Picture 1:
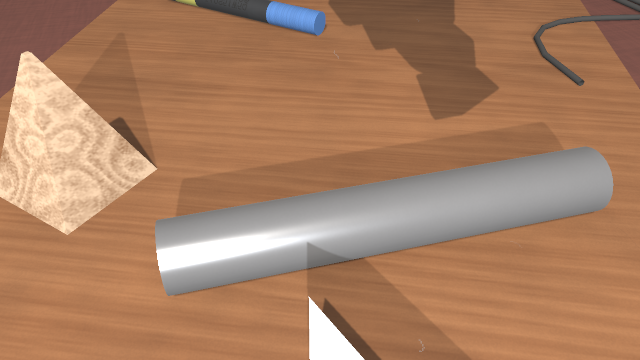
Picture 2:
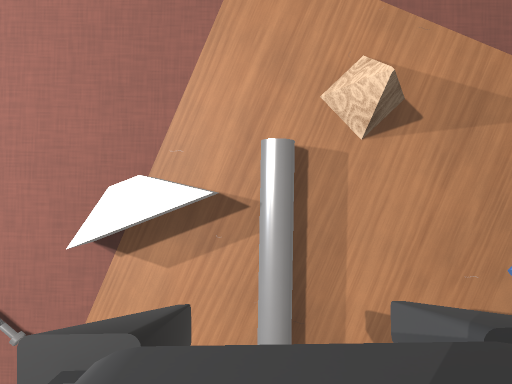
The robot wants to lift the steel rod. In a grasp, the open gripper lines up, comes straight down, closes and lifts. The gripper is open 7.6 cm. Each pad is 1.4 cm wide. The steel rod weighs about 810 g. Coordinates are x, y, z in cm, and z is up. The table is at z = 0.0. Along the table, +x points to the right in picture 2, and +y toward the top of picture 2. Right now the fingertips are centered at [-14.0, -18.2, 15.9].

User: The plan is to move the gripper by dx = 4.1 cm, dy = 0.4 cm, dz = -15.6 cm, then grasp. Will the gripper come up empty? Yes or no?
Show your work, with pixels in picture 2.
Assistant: Open fingertips: [277, 247] and [367, 246]
Their height above the table: 0.3 cm
Way in: a finger hits the steel rod at [276, 245].
Answer: Yes

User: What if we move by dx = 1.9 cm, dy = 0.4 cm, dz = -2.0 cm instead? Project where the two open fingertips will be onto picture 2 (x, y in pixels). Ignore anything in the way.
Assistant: [242, 297] and [415, 294]

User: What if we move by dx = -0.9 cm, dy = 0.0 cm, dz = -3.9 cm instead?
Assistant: [190, 293] and [342, 291]

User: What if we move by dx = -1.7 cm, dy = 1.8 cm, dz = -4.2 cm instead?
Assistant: [175, 256] and [325, 254]
